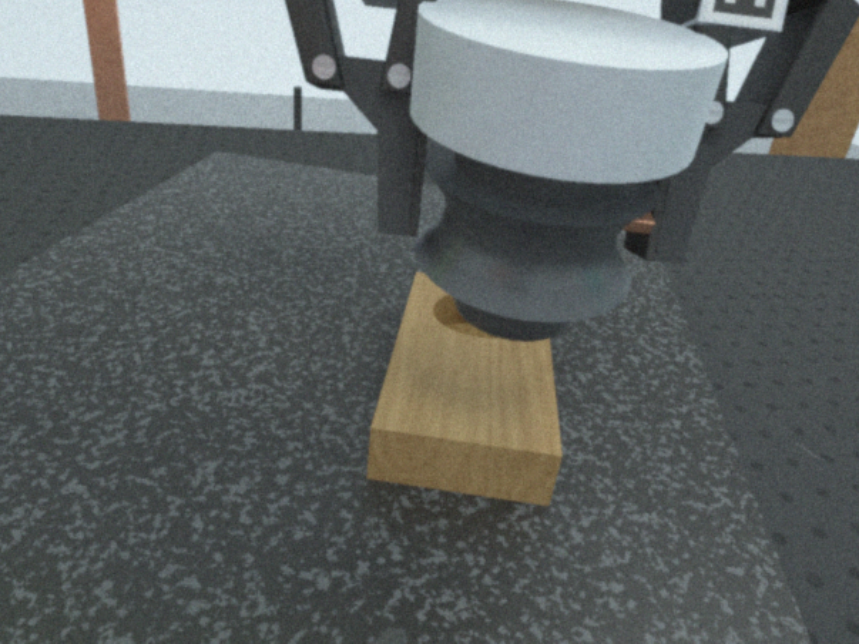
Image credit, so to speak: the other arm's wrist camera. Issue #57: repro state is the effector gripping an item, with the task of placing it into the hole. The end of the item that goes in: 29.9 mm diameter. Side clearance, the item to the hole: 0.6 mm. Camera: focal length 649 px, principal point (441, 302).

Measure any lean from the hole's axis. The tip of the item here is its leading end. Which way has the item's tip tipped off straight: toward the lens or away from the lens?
Away from the lens, by 6°.
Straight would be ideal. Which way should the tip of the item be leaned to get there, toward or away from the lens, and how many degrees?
Toward the lens, 6°
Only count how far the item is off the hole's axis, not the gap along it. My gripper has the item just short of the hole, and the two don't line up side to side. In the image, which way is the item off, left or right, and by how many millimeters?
Right, 9 mm
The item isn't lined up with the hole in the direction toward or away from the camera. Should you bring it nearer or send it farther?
Farther
